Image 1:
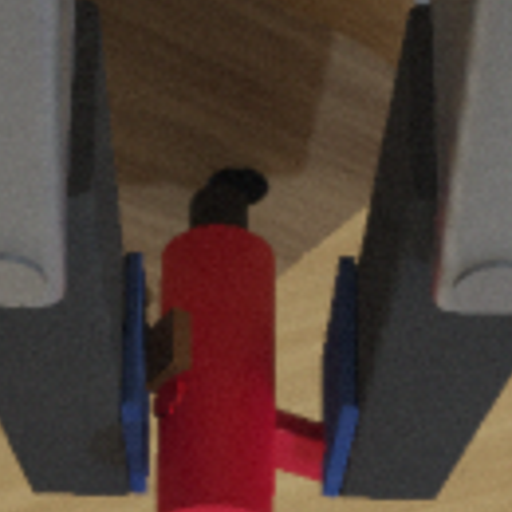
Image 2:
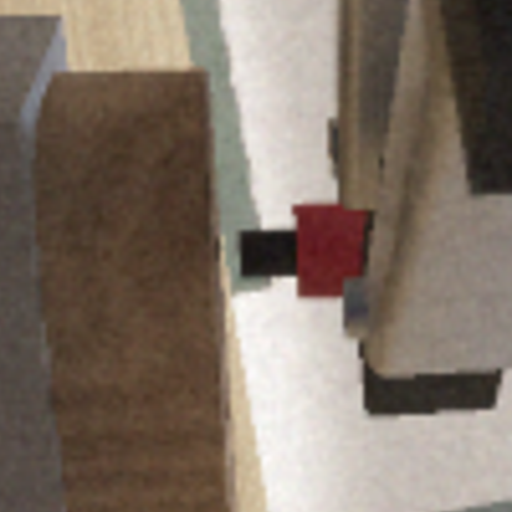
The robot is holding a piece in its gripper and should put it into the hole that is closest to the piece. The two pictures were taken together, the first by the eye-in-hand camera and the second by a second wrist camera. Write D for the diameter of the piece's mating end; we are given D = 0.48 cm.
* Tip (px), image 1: [218, 202]
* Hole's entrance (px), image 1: [237, 187]
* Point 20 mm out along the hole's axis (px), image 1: [235, 403]
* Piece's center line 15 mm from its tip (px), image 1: [216, 364]
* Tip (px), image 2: [239, 255]
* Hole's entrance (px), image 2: [218, 247]
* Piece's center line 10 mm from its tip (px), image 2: [342, 249]
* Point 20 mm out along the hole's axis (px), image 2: [420, 237]
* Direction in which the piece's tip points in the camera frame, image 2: [-0.99, 0.05, -0.13]
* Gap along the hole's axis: 2.0 mm
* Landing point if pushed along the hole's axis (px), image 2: [218, 256]
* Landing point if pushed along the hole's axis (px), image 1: [218, 181]
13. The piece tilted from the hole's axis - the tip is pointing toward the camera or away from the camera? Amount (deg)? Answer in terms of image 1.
0°
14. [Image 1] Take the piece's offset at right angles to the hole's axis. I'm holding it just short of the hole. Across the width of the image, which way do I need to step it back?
To the right.
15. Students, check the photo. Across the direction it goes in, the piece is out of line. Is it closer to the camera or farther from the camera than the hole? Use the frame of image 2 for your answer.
Closer
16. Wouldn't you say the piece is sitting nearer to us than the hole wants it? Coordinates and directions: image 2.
Yes
